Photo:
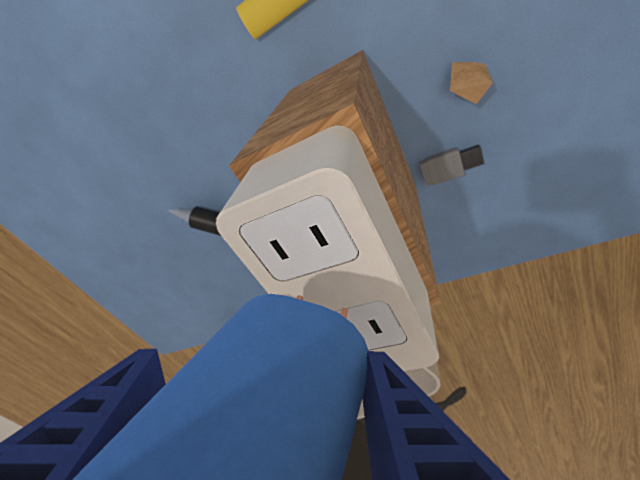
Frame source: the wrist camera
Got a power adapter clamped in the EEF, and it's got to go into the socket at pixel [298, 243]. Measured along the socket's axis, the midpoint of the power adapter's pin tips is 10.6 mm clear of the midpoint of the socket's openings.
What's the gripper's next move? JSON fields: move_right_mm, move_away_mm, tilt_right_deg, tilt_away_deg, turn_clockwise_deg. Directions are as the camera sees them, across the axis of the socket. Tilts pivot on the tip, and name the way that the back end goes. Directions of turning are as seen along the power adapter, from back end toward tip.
{"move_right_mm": -10.1, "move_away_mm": -12.8, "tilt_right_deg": 13, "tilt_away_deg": 13, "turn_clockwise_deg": -31}
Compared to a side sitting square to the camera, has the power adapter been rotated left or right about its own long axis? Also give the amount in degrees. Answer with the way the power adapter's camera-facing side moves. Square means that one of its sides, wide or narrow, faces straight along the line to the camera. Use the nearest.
Left, 17.9°
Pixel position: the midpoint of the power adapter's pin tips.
(321, 310)
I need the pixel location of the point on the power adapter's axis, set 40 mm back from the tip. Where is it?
(248, 440)
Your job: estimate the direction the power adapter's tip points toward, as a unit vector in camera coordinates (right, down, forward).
[0.31, -0.35, 0.88]
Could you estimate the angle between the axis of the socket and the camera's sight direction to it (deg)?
39.4°
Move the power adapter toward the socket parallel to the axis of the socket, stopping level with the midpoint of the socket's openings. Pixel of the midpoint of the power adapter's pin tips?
(326, 283)
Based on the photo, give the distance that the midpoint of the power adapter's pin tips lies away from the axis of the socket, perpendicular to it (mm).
16.3 mm
